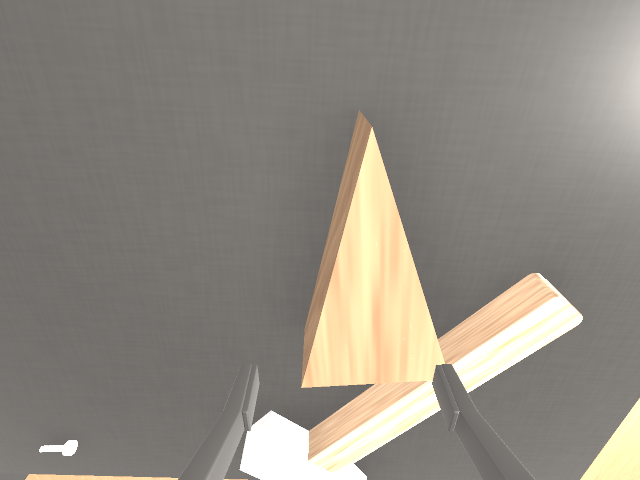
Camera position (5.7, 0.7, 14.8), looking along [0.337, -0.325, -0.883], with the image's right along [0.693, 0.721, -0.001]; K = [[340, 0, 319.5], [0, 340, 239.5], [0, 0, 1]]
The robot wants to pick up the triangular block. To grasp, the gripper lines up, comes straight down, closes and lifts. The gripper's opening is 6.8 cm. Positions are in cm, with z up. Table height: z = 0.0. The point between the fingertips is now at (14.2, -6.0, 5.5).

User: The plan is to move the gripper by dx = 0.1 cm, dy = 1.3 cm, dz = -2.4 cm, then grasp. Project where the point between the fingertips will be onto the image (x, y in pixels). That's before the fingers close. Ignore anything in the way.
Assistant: (364, 316)

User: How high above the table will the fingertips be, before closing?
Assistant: 3.2 cm

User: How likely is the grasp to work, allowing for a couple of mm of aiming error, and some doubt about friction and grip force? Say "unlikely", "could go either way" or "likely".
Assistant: likely

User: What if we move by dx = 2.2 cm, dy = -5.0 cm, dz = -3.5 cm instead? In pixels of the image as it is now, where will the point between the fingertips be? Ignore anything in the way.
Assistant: (301, 386)

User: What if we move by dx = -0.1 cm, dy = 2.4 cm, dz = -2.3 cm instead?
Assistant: (382, 302)

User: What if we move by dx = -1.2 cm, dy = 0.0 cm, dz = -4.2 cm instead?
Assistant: (323, 290)

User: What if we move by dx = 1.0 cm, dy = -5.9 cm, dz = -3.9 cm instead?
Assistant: (273, 376)
